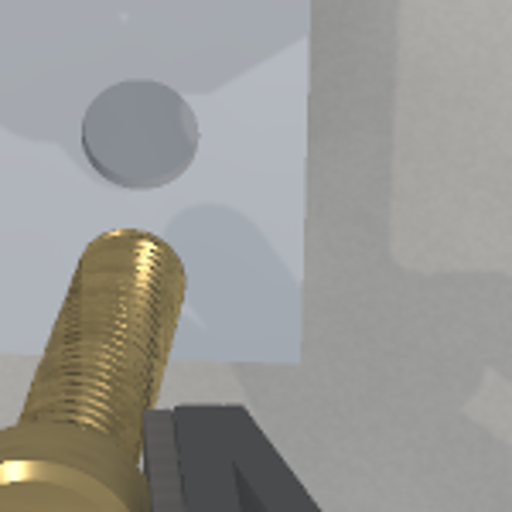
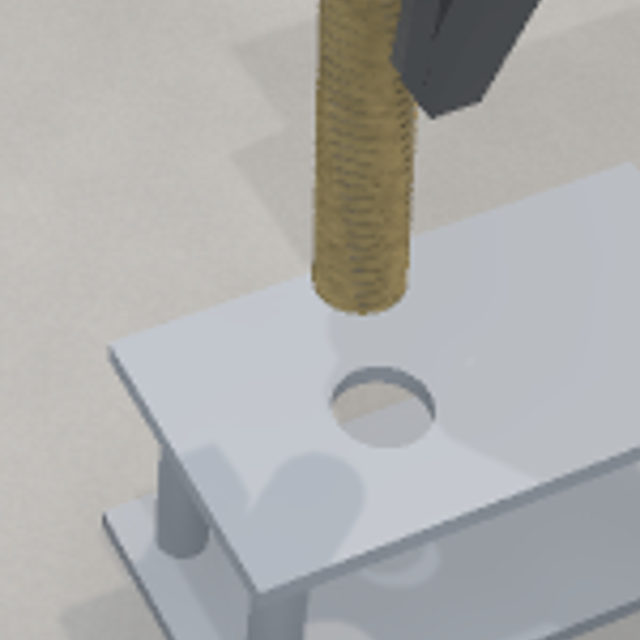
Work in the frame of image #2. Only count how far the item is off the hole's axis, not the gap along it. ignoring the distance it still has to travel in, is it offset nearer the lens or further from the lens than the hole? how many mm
nearer the lens, 2 mm
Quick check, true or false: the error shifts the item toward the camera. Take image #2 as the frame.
True
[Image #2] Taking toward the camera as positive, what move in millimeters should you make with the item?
-2 mm
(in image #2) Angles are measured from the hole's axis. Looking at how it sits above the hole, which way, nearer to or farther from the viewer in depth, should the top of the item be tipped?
Toward the viewer
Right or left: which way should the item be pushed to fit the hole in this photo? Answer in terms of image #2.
It should be pushed to the right.
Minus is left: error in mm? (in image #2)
-3 mm
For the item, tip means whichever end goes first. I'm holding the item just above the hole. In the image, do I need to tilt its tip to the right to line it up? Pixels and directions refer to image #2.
No
